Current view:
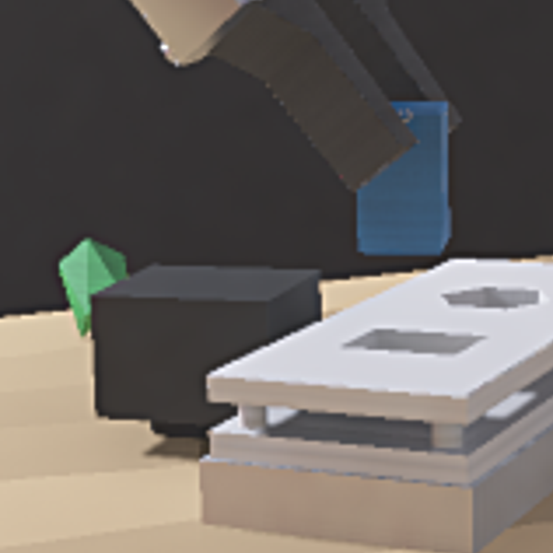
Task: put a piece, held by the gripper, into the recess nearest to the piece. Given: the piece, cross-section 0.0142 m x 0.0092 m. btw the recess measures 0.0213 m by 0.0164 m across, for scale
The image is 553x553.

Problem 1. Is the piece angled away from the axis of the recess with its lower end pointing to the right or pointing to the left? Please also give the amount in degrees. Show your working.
Lower end at [403, 247]
20 mm back along its center line: [402, 130]
If it were straight, that would be at [402, 129]
The difference has a component of 0.0 px to the left
At about 6.01 px/mm, that's 0.0 / 6.01 = 0.0 mm
Its top leans asin(0.0 / 20) = 0° that way
So: 0°

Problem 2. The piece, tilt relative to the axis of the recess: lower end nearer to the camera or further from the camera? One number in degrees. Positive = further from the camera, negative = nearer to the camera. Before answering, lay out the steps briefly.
If it were straight, the piece would be seen about 80° from end-on
It's seen about 76° from end-on
Its top leans 80 - 76 = 4° nearer to the camera, so its lower end points further from the camera
So: +4

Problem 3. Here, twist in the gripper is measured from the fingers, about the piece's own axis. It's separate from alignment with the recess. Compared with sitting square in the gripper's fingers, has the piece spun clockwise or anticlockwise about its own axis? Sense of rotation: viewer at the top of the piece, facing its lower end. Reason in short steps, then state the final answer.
Across its lower end, its midline runs from [365, 246] to [442, 248]
Square in the fingers, that would run from [369, 244] to [439, 250]
So it's rolled about 17° anticlockwise
So: anticlockwise

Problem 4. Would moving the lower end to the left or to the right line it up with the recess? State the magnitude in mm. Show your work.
Lower end at [403, 247], recess at [413, 341]
Gap along the axis ≈ 16.9 mm
Pushed straight in, it lands at [404, 344]
Its miss has a component of 9.0 px to the left
Scale that way ≈ 5.83 px/mm
Offset = 9.0 / 5.83 = 1.5 mm
So: right, 1.5 mm

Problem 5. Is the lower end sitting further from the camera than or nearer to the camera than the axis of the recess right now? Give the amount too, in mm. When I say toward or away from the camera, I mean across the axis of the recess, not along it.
Can't tell exactly from this view: somewhere between 11.0 mm nearer and 1.0 mm further. I'd look again from closer, or from another side.
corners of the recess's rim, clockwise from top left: [338, 347], [375, 328], [488, 336], [454, 355]
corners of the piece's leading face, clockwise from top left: [369, 241], [445, 242], [439, 254], [362, 252]
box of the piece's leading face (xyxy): [362, 241, 445, 254]
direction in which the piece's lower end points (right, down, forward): [0.04, 0.94, 0.33]
